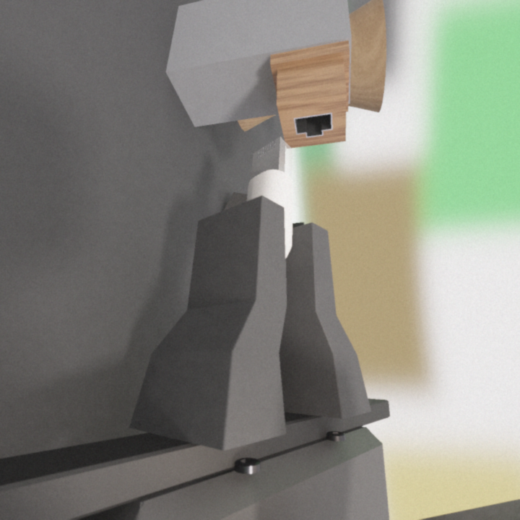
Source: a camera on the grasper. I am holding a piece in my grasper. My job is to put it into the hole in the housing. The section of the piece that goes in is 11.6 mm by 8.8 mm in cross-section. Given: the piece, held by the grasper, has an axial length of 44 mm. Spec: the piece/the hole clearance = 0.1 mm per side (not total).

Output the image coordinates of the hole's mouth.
(313, 123)
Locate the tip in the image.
(272, 150)
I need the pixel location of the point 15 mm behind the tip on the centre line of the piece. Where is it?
(270, 184)
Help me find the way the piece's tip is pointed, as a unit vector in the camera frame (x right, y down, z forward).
[0.06, -0.86, 0.50]
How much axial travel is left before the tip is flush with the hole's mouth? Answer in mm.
10.0 mm
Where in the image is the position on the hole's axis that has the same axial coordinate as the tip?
(314, 147)
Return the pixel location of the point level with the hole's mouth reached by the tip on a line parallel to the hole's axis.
(273, 128)
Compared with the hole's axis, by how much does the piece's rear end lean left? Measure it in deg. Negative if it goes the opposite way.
1
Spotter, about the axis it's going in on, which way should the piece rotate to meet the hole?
Clockwise
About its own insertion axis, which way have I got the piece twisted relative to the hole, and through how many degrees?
Counterclockwise, through 28 degrees.
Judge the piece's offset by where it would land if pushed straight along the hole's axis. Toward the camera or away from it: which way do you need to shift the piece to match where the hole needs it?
Toward
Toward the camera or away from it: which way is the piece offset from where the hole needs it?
Away
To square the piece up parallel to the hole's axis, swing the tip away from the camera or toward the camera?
Toward
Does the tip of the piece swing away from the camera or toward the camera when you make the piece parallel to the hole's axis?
Toward
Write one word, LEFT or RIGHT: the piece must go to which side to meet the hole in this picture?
RIGHT
